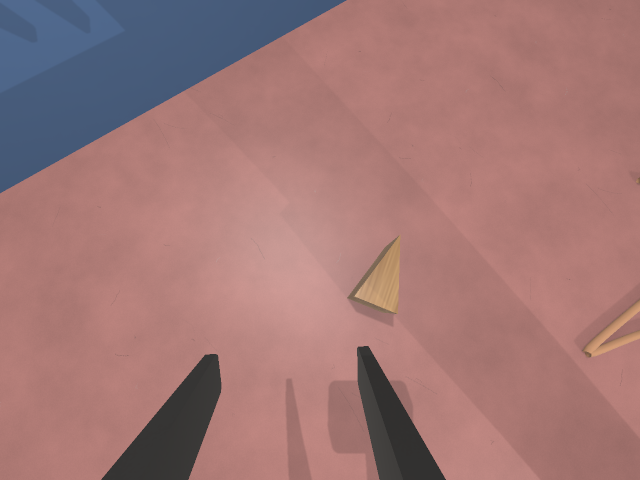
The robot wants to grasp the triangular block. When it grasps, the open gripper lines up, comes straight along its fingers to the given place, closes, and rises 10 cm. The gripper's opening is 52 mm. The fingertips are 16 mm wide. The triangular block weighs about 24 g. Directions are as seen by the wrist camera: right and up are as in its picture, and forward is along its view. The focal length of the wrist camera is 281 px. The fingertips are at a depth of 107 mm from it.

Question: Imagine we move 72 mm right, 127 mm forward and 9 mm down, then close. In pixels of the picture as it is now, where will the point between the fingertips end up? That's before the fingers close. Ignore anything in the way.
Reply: (392, 308)

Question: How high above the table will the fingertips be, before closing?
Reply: 8 mm

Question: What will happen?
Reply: A finger hits the triangular block on the way in.

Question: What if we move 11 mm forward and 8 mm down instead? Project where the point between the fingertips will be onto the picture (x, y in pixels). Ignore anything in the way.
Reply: (292, 373)

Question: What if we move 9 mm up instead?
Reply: (289, 343)

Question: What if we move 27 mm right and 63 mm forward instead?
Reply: (346, 319)

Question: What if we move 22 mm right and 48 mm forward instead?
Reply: (338, 327)

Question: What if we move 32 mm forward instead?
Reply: (296, 337)

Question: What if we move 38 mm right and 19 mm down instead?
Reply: (389, 417)

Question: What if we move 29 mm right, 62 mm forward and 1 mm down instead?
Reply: (349, 321)
